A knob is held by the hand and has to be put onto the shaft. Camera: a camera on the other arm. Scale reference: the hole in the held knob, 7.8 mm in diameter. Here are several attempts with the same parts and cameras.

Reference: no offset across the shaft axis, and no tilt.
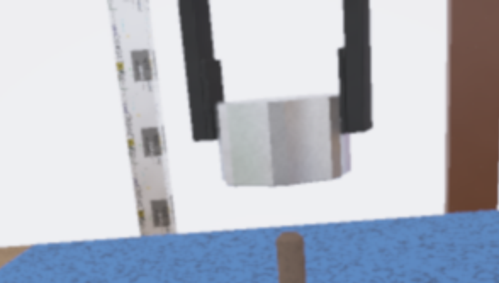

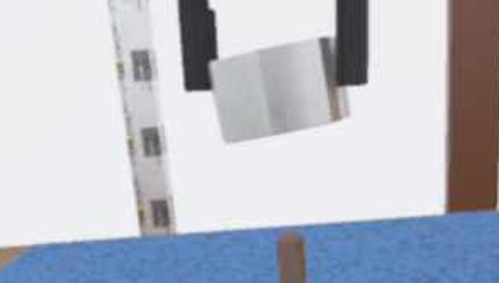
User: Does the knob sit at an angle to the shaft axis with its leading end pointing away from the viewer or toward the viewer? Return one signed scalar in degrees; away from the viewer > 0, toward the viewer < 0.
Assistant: -1.6
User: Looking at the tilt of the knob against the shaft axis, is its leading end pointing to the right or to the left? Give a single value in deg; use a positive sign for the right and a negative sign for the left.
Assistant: 6.8
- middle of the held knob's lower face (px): (285, 130)
